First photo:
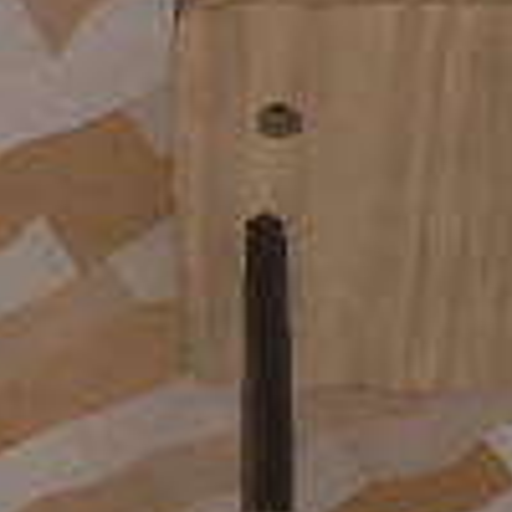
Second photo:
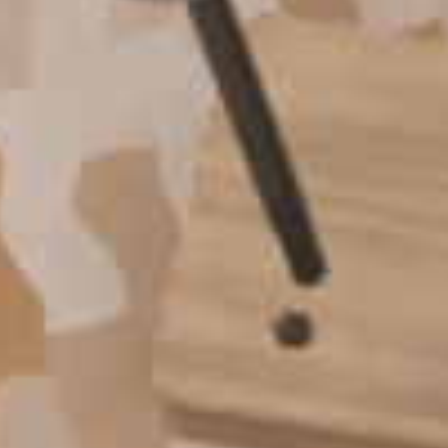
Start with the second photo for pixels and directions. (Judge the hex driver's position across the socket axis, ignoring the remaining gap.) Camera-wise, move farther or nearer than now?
Farther
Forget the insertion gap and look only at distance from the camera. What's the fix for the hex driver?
Move it away from the camera.
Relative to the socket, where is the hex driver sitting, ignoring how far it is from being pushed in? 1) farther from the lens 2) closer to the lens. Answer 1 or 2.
2
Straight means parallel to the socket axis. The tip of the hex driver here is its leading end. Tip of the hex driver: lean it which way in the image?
Left
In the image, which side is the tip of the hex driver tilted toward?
Right
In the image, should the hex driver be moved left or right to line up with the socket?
Left
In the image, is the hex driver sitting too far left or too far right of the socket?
Right
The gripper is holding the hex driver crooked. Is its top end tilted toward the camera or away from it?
away
